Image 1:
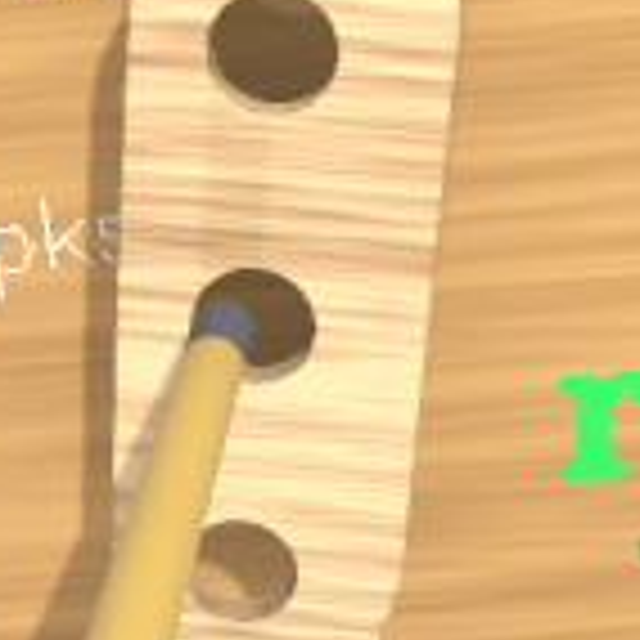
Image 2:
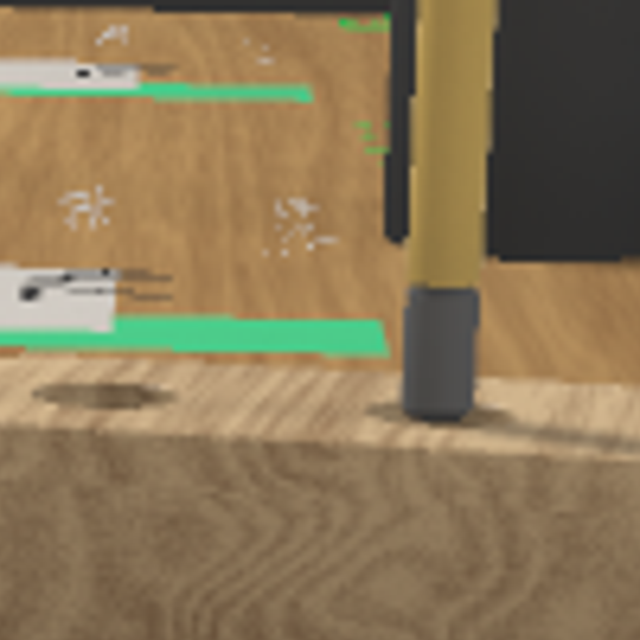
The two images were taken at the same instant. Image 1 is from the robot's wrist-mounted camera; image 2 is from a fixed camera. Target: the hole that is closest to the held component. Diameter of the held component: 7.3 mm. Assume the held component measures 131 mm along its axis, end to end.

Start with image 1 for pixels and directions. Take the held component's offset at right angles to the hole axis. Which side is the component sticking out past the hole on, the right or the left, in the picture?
left
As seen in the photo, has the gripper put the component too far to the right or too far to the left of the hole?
It has put it too far to the left.
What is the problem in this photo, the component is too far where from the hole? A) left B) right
A
